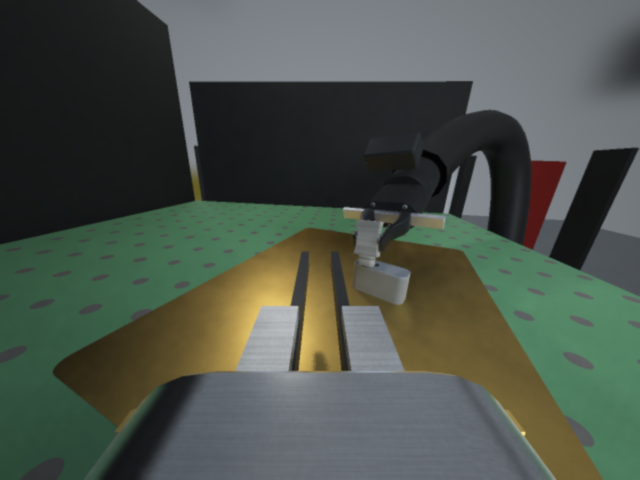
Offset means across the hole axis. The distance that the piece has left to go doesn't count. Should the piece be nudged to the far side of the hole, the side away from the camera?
Yes
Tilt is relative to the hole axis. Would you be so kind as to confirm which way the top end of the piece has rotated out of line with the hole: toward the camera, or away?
Away
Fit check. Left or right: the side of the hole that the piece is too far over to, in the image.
Left
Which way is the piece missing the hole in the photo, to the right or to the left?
It's missing it to the left.
